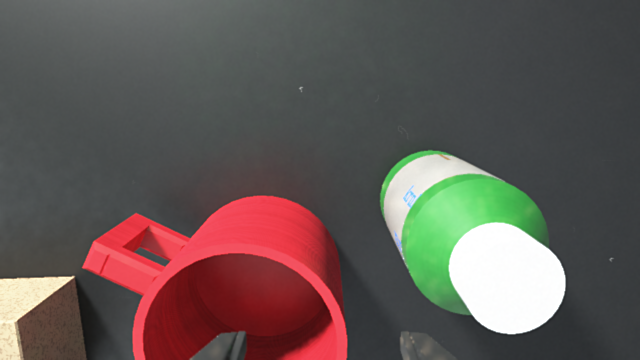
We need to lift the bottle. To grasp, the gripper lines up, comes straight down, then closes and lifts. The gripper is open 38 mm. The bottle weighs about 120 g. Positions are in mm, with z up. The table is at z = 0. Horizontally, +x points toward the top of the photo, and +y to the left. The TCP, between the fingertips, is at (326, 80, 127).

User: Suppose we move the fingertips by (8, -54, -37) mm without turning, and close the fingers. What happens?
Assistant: It's held firmly, and lifts cleanly.
